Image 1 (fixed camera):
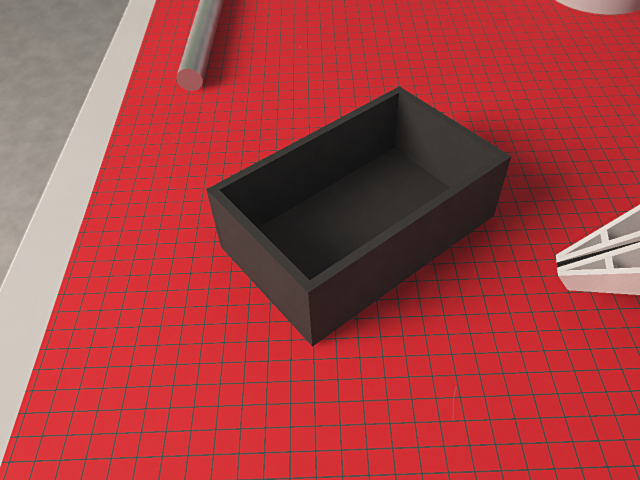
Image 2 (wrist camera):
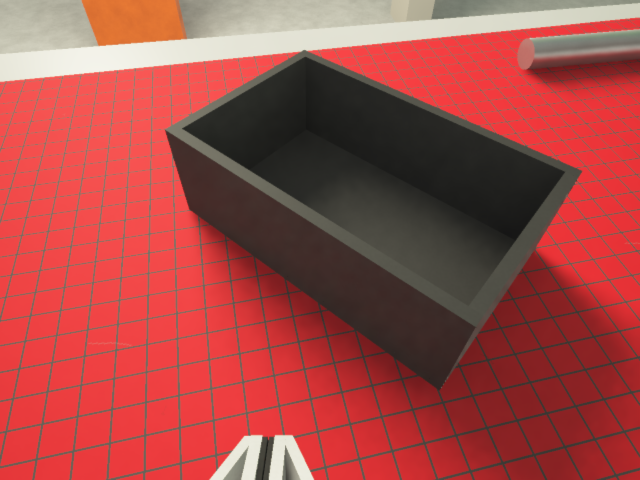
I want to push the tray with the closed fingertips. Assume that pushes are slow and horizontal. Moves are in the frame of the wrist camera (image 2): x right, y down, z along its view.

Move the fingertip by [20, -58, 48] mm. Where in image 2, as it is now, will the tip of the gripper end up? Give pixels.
[345, 214]

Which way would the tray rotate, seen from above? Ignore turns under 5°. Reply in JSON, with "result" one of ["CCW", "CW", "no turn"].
{"result": "no turn"}

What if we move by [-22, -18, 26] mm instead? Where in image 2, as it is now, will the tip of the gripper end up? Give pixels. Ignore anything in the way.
[203, 350]

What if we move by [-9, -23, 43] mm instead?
[255, 321]
